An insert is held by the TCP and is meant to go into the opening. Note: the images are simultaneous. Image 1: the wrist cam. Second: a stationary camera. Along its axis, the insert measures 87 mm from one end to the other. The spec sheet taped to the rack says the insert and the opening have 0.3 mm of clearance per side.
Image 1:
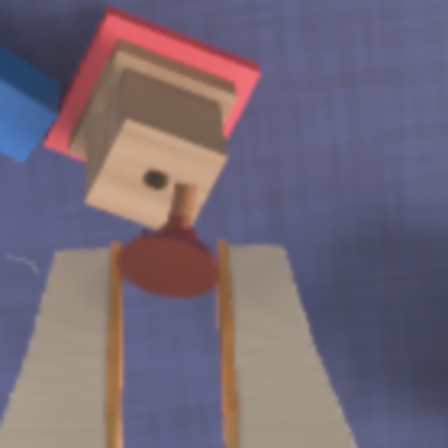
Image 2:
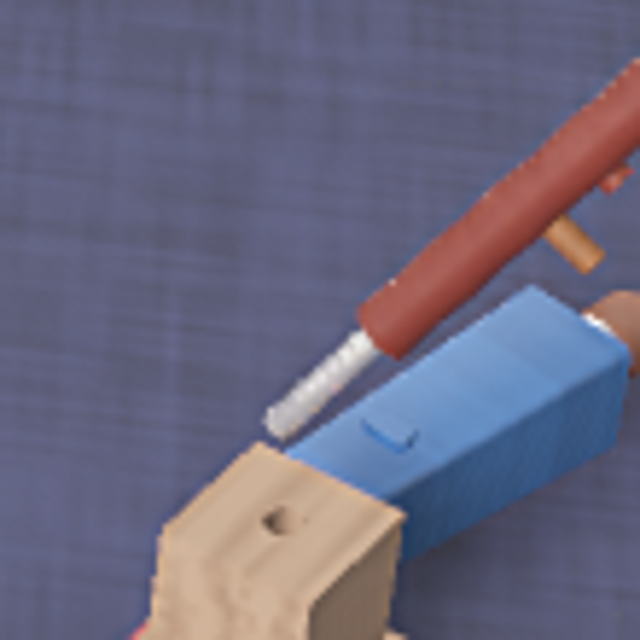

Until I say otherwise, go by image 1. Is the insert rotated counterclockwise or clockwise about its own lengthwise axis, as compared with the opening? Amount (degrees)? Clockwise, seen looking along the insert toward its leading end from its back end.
Hard to tell from this view: probably between 6 deg clockwise and 27 deg counterclockwise. A closer look or another angle would help.
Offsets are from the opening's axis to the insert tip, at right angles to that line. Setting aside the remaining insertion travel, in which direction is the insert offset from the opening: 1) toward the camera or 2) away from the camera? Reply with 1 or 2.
2
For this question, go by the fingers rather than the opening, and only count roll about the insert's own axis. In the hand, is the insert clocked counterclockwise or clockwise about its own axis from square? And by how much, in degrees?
Can't tell exactly from this view: somewhere between 17 deg clockwise and 16 deg counterclockwise. I'd look again from closer, or from another side.
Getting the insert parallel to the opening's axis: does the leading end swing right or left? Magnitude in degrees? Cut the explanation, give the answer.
left, 1 deg
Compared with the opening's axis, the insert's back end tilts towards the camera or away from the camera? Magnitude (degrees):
towards, 34 deg
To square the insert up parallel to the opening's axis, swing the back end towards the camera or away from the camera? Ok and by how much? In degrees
away, 34 deg
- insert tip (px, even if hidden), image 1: (177,240)
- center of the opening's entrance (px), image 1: (155,179)
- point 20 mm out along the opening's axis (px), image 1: (160,265)
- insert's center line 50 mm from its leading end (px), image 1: (172,253)
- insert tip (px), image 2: (277,424)
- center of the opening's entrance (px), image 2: (283,521)
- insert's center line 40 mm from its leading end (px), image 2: (589,148)
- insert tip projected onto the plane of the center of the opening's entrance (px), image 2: (261,535)
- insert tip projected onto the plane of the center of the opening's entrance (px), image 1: (173,189)
